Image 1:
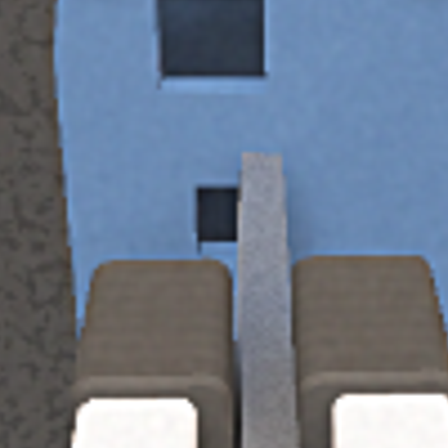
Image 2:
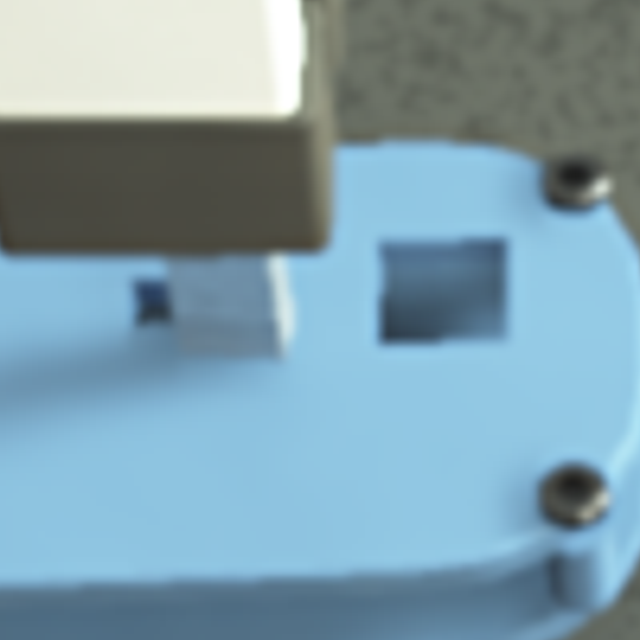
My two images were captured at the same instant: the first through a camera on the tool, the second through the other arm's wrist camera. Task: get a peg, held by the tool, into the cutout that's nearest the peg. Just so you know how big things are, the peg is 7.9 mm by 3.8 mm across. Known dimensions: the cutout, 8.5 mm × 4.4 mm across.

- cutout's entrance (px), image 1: (217, 222)
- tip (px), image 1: (259, 188)
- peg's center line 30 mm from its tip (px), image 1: (263, 374)
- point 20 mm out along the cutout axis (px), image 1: (197, 349)
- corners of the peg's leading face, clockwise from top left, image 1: (242, 150), (281, 152), (275, 225), (236, 222)
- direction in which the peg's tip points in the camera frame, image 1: [0.01, -0.35, 0.94]
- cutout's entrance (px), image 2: (184, 300)
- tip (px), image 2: (237, 338)
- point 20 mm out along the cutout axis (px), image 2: (143, 126)
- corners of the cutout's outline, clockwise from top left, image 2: (130, 279), (242, 275), (239, 321), (126, 325)
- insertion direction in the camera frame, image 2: [0.03, 0.58, 0.81]
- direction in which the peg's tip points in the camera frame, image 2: [-0.02, 0.52, 0.85]
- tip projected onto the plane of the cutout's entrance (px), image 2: (237, 342)
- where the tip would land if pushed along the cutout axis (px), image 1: (259, 185)
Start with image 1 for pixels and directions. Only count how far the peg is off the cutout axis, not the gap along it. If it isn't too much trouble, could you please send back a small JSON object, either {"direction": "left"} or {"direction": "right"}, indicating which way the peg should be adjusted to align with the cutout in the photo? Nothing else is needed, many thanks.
{"direction": "left"}
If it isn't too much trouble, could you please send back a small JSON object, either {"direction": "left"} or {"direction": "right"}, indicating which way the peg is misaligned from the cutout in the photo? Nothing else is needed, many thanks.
{"direction": "right"}
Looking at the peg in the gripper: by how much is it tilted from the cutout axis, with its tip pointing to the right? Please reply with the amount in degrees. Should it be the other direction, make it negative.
-4
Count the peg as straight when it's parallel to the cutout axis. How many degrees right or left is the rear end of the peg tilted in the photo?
4° right.
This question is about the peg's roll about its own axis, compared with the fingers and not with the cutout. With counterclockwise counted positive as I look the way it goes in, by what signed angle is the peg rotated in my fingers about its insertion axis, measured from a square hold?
-5°
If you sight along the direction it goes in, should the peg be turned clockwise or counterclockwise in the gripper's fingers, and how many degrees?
Counterclockwise, 5 degrees
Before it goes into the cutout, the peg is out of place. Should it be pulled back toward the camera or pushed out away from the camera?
Pushed out
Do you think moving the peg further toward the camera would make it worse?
Yes
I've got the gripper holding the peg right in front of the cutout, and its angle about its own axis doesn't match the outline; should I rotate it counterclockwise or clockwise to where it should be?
Rotate it 5° counterclockwise.
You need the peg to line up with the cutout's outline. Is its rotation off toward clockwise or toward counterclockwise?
It's off toward clockwise.
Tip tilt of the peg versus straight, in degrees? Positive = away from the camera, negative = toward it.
+3°
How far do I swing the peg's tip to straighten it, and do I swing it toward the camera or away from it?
3°, toward the camera
